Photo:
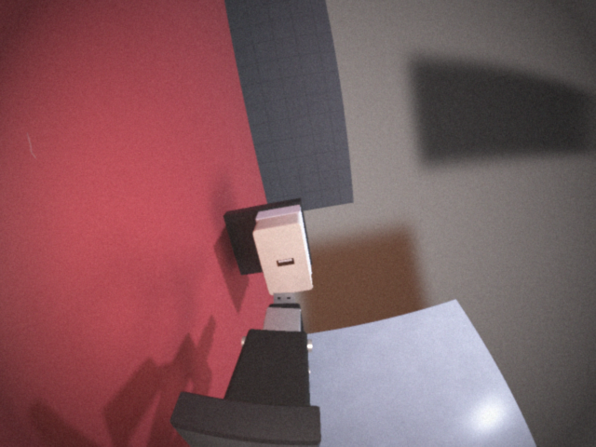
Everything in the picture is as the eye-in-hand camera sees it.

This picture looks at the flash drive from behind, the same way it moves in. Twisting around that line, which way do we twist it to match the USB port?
Counterclockwise.
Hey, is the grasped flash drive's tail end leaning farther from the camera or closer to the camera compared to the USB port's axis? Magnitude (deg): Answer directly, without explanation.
closer, 1°
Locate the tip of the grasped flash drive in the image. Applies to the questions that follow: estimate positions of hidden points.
(283, 295)
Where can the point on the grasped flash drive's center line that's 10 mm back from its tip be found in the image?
(284, 305)
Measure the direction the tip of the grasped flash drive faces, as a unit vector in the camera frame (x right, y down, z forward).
[-0.09, -0.33, 0.94]
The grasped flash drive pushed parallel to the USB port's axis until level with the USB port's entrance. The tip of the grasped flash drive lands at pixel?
(284, 263)
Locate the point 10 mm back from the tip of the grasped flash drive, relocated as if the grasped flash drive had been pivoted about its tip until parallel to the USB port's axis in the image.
(283, 306)
